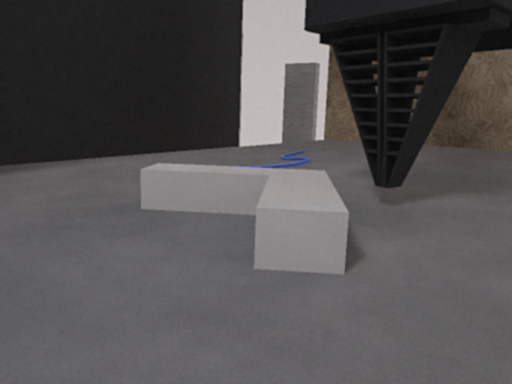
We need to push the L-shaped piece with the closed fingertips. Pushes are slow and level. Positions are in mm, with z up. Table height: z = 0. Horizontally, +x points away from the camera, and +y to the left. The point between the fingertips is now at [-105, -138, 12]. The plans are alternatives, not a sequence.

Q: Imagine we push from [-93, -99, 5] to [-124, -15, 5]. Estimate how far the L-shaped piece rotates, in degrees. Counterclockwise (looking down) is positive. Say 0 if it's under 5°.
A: 19

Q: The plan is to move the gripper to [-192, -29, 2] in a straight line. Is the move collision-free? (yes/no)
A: no

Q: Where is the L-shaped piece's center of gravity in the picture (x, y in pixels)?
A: [260, 198]

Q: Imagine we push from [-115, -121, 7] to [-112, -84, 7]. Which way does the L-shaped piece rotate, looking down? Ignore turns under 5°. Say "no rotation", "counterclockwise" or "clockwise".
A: counterclockwise

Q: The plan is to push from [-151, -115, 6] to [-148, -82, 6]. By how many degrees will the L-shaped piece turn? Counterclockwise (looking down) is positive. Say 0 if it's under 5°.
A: 0

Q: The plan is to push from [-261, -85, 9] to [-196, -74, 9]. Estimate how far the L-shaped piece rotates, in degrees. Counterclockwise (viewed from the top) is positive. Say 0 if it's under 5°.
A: 0

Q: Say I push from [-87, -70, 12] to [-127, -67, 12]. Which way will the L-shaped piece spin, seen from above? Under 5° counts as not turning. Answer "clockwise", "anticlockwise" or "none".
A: none

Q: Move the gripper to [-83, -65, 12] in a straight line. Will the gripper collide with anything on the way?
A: No

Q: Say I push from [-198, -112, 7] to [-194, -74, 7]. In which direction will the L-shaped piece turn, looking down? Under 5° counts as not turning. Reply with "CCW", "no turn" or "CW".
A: CW

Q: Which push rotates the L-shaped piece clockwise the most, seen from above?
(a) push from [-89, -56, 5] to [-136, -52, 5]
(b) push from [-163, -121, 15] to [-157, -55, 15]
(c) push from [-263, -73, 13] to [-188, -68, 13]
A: (b)
